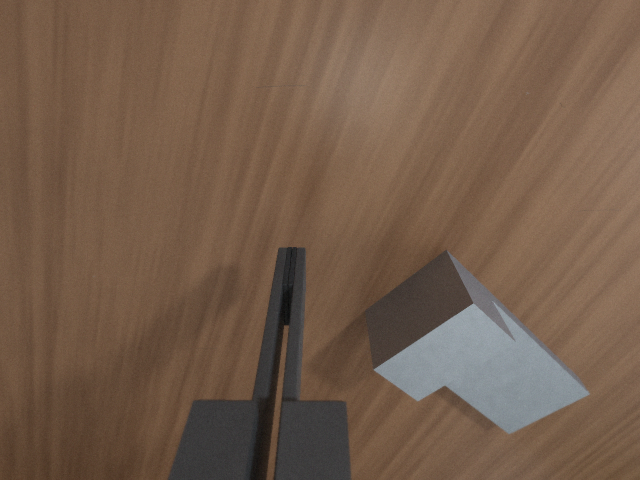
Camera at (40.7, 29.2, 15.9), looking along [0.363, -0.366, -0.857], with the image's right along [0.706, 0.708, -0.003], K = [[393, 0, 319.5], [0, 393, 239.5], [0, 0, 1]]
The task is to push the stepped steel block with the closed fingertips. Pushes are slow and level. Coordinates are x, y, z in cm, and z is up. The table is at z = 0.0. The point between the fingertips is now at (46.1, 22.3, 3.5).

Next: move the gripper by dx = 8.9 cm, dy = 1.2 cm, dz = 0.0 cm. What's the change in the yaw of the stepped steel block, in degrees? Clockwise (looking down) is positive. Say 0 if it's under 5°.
0

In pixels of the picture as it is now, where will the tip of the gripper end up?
(453, 364)

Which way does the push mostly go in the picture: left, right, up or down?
right

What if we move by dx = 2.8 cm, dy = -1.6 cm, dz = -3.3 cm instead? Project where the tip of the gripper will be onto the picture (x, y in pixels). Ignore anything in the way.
(315, 279)

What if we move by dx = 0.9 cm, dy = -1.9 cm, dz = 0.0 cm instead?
(277, 305)

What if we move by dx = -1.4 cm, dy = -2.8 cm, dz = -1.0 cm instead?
(224, 270)

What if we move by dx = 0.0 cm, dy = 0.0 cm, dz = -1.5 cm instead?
(295, 245)
